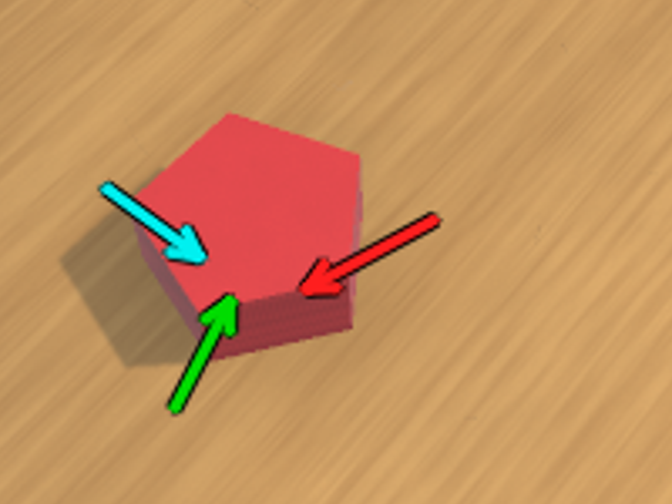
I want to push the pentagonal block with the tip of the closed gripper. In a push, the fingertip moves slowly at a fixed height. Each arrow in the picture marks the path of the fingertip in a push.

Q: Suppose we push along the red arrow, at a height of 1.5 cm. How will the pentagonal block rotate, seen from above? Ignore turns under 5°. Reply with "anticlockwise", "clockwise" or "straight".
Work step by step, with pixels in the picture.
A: The push goes from (433, 220) to (307, 289).
In the picture, it goes mostly left.
The center of mass is at (257, 237). Projected to the push's height, it's at (256, 231).
The push's line passes below the center of mass.
Pushing left, below the center of mass, turns it clockwise.
Answer: clockwise
